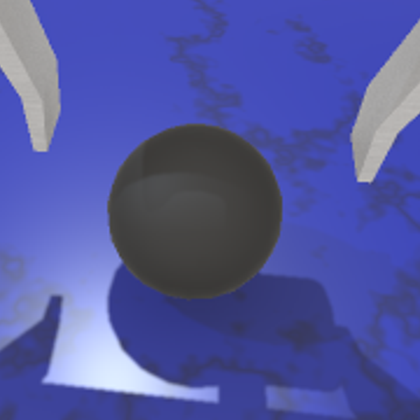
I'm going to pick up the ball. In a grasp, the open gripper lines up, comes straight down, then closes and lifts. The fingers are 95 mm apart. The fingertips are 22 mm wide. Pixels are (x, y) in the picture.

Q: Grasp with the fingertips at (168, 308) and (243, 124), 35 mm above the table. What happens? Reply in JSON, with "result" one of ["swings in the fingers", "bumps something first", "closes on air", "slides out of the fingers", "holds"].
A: {"result": "holds"}
